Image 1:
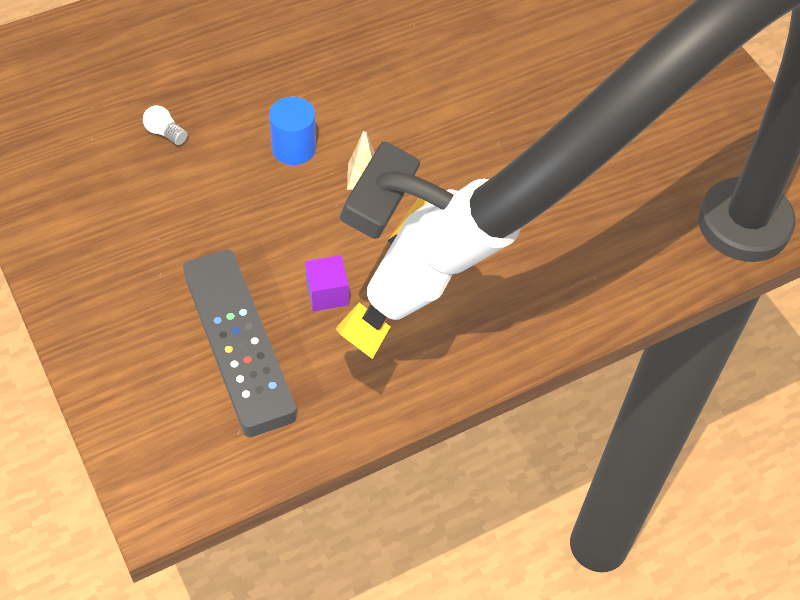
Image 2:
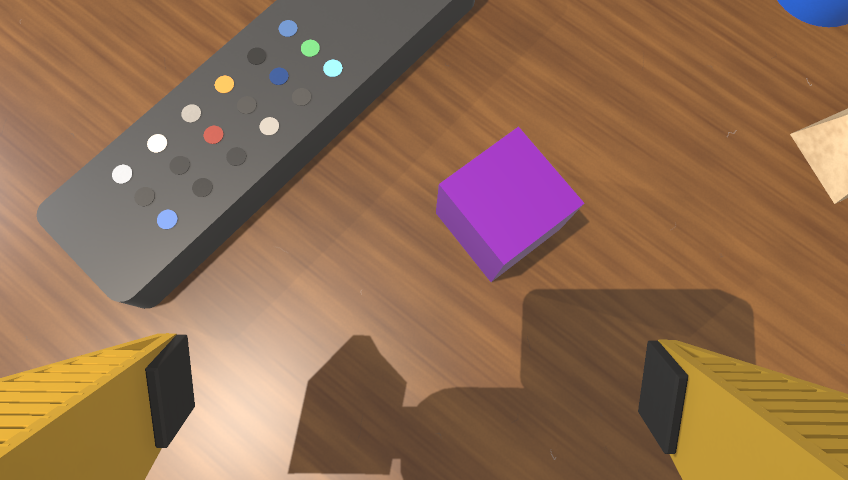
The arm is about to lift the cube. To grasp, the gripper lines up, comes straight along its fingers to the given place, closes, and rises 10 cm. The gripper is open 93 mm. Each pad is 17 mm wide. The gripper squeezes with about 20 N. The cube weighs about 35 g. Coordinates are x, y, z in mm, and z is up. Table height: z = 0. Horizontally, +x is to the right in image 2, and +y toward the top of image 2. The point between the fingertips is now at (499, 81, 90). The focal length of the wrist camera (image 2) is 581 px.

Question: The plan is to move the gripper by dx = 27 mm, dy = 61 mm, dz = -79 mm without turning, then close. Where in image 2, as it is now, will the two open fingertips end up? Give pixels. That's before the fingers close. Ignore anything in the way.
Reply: (364, 202) and (620, 205)

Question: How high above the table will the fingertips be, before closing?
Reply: 12 mm

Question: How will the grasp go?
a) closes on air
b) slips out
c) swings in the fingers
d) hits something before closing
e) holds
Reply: e
